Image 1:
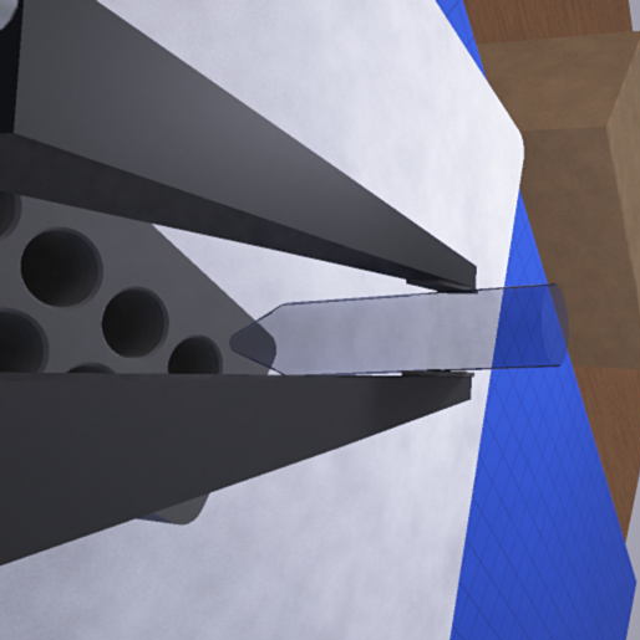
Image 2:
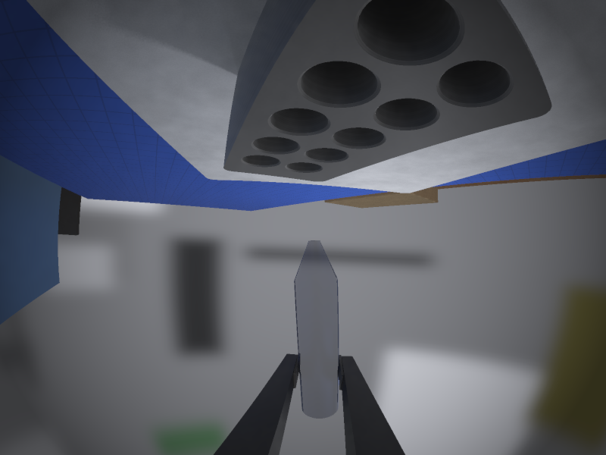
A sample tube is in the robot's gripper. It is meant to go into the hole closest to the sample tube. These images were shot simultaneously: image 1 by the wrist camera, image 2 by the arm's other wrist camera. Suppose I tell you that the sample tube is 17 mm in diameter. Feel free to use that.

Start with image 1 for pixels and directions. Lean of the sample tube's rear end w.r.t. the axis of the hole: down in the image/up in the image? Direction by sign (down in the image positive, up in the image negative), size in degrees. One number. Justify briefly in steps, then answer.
Tip at (236, 343)
50 mm back along its center line: (430, 332)
If it were straight, that would be at (430, 352)
The difference has a component of 20.1 px up in the image
At about 4.7 px/mm, that's 20.1 / 4.7 = 4.3 mm
Its rear end leans asin(4.3 / 50) = 5° that way, so its tip points down in the image
=> -5
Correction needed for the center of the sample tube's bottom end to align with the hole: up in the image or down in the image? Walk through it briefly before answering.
Tip at (236, 343), hole at (136, 323)
Gap along the axis ≈ 35.3 mm
Pushed straight in, it lands at (117, 337)
Its miss has a component of 14.4 px down in the image
Scale that way ≈ 4.02 px/mm
Offset = 14.4 / 4.02 = 3.6 mm
=> up
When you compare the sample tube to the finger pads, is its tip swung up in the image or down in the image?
down
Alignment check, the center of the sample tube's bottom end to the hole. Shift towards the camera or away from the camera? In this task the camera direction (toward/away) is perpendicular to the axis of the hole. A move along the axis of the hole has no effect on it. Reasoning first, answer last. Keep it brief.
Image 1: tip at (236, 343), hole at (136, 323)
Image 2: tip at (314, 240), hole at (326, 155)
Let g be the gap along the axis, d the offset away from image 1's camera, and s the offset downward in image 1
s ≈ 3.6 mm
In image 1 it looks 19.4 mm out along the axis: 0.66 g + 0.75 d - 0.01 s = 19.4
In image 2 it looks 31.8 mm out along the axis: 0.95 g + 0.32 d + 0.01 s = 31.8
Solving: g = 35.1 mm, d = -5.0 mm
=> away
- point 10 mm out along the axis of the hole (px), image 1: (168, 325)
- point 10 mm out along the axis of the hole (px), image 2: (325, 178)
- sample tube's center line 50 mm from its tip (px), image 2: (318, 358)
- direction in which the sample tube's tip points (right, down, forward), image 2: [-0.05, -1.00, 0.03]
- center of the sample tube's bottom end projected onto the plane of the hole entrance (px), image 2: (317, 151)
